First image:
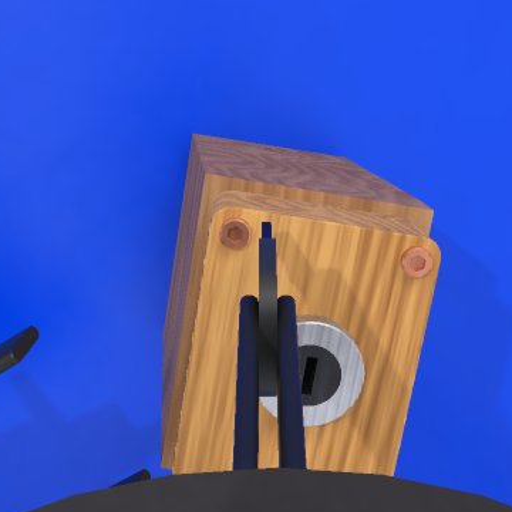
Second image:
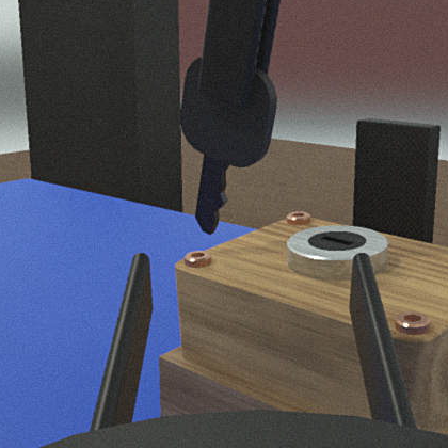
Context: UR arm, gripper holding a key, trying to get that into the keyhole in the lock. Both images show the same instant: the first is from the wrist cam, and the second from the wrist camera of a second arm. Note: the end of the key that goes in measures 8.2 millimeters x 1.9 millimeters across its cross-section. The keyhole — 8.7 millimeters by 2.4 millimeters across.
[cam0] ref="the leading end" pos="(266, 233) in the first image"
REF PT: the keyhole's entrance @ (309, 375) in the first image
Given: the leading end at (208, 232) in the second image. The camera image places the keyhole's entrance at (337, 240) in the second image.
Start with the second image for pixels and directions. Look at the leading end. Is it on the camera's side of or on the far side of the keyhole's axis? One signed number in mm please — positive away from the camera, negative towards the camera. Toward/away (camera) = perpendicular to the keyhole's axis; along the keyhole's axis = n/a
8.9

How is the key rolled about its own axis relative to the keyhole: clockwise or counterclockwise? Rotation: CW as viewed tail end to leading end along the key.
counterclockwise

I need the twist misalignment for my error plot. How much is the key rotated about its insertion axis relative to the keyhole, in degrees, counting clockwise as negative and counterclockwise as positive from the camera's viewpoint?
10°

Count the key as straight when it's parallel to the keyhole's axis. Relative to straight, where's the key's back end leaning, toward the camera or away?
It's leaning toward the camera.

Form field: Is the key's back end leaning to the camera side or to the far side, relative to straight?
The back end leans 10° to the camera side.
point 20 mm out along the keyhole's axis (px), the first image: (318, 411)
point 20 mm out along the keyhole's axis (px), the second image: (336, 160)
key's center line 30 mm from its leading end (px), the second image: (225, 122)
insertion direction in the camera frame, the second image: [0.05, 0.95, 0.31]
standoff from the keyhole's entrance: 0.5 mm
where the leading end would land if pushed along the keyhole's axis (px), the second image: (208, 233)
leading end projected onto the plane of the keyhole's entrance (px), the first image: (266, 232)

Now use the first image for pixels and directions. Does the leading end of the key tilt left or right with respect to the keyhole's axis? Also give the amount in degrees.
right, 5 deg

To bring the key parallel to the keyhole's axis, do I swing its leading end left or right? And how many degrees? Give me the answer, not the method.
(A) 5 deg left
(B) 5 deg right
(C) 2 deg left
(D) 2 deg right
A

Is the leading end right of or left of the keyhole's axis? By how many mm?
left, 1.6 mm

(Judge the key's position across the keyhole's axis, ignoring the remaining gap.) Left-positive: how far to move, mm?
-1.6 mm

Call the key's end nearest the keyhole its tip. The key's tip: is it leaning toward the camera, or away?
toward

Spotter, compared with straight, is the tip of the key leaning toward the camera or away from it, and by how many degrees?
Toward the camera, 14°
